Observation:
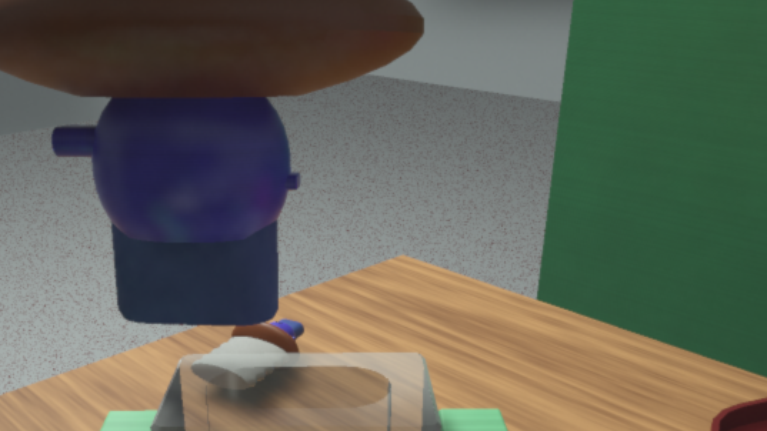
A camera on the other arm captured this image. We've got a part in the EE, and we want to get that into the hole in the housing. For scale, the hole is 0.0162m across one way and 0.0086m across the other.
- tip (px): [198, 314]
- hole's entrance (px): [298, 386]
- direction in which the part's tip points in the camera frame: [0.00, 0.94, 0.34]
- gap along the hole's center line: 4.8 mm
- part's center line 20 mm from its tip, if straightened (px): [180, 83]
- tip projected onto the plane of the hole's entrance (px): [202, 362]
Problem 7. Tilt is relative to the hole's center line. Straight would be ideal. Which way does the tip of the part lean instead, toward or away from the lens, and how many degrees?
Toward the lens, 4°
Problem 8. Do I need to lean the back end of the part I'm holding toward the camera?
Yes.
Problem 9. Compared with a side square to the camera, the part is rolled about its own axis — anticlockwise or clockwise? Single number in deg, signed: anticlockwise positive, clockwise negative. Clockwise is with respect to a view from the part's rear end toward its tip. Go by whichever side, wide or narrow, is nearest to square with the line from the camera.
-13
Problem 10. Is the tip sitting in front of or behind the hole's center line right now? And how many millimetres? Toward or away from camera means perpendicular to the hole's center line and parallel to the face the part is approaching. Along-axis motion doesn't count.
behind, 6.4 mm
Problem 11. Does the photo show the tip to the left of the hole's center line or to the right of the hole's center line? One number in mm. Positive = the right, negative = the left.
-8.5
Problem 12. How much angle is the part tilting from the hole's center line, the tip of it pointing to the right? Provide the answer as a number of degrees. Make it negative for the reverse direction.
-2
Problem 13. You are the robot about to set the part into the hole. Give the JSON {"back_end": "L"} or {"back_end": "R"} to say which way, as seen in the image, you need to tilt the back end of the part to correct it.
{"back_end": "L"}
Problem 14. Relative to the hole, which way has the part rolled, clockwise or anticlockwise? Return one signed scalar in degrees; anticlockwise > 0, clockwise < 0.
-4
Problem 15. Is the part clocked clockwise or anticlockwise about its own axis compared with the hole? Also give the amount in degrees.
clockwise, 4°
